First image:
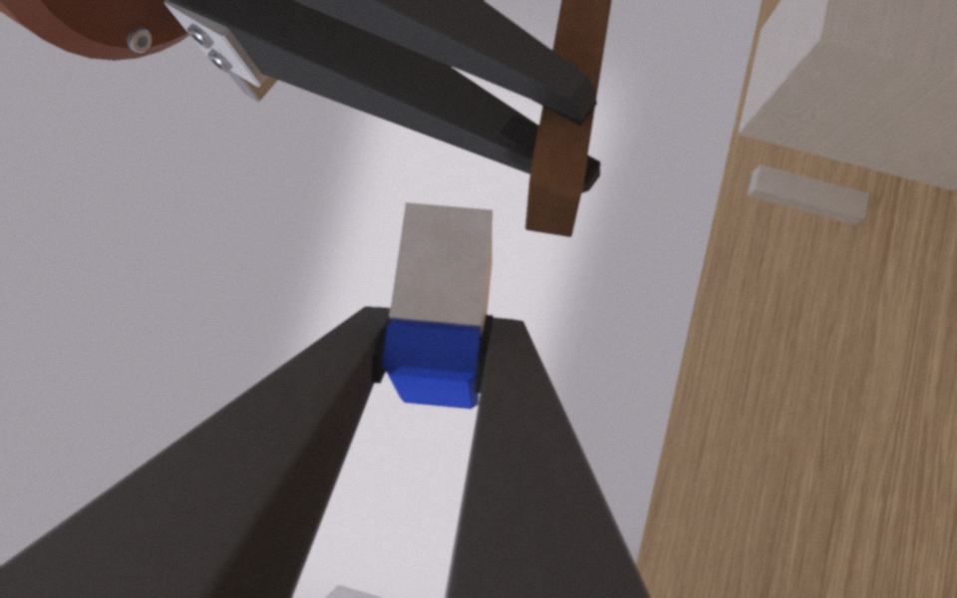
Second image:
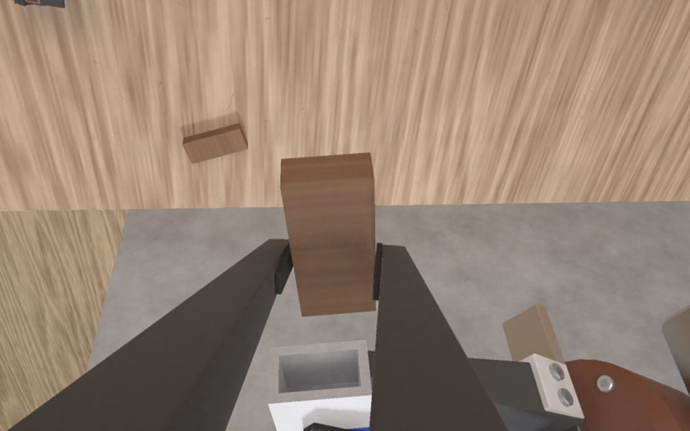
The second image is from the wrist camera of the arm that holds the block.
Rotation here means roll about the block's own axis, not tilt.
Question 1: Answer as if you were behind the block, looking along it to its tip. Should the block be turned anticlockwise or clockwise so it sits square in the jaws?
Clockwise

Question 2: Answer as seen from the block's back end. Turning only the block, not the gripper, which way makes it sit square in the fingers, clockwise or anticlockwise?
Clockwise

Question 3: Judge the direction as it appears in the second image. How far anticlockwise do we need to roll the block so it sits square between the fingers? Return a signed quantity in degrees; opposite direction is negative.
-9

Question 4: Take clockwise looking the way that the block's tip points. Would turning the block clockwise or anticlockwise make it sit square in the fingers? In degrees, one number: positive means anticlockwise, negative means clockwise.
-9
